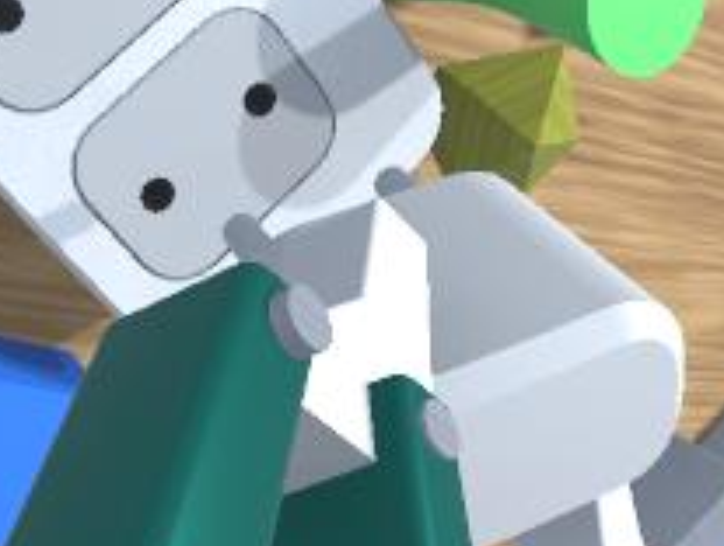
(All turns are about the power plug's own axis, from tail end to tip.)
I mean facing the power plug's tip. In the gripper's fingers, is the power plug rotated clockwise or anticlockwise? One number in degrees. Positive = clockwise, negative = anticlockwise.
-32
